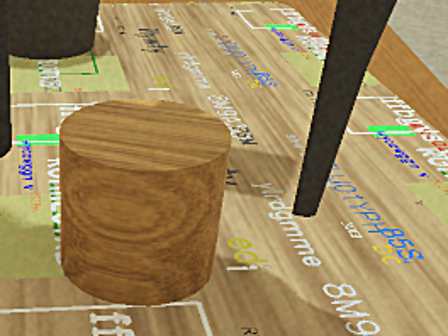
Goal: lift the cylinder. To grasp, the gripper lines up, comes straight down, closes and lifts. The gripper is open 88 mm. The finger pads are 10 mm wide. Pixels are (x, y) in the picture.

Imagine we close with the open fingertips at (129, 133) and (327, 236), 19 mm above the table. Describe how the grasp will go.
The fingers miss it, and close on air.
